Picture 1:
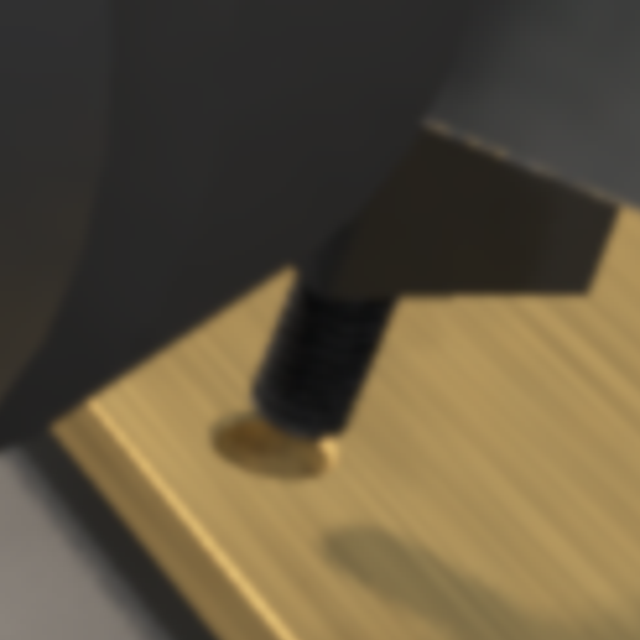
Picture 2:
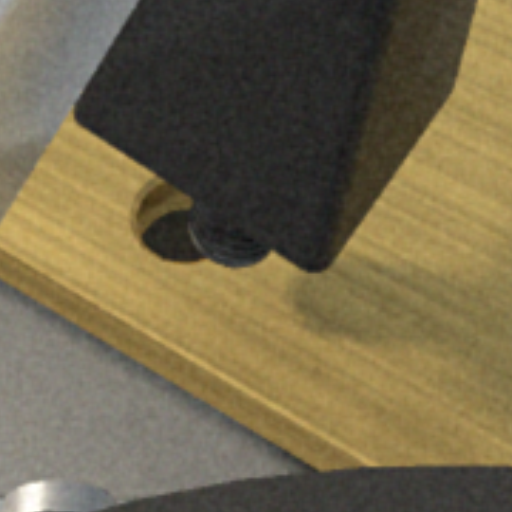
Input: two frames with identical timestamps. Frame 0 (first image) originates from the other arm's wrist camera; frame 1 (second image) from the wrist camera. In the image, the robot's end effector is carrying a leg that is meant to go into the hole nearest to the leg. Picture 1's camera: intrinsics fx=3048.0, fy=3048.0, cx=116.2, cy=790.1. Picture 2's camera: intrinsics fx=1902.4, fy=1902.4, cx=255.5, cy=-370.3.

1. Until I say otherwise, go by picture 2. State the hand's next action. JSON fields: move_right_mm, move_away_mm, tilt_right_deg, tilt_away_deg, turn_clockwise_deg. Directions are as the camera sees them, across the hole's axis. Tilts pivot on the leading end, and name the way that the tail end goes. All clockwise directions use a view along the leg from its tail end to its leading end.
{"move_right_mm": -5.1, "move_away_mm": 8.4, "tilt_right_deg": -9, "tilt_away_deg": 1, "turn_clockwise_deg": 0}
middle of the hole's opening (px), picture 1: [272, 445]
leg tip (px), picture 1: [297, 410]
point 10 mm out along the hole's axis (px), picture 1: [293, 353]
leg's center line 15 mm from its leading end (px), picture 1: [351, 275]
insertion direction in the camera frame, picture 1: [-0.16, 0.79, 0.59]
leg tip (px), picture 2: [232, 229]
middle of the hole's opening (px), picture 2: [186, 215]
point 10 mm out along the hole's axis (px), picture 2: [184, 161]
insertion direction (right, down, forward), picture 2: [-0.01, 0.78, 0.62]
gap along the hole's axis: 9.4 mm
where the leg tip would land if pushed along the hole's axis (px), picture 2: [232, 279]
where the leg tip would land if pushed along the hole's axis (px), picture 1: [278, 498]
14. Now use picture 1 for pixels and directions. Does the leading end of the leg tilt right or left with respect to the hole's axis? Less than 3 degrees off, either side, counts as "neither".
left
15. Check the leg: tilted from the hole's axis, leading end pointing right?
no
